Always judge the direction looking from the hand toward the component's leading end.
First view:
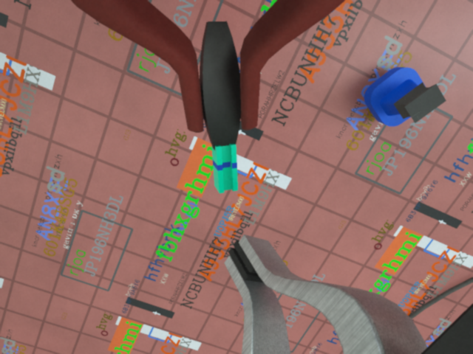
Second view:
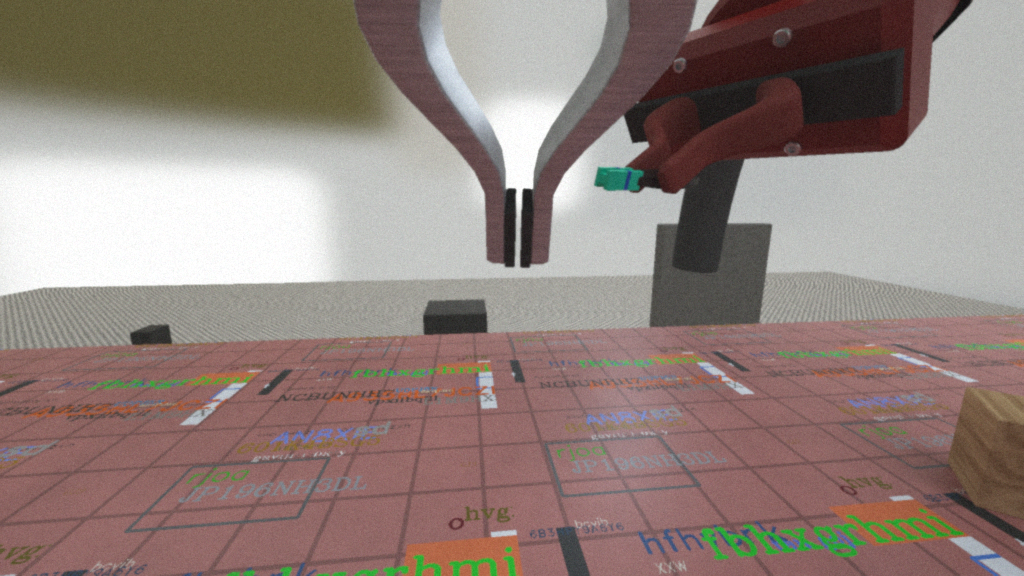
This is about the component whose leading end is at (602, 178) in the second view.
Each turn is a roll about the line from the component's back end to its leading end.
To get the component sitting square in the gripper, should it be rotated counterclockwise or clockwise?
Clockwise
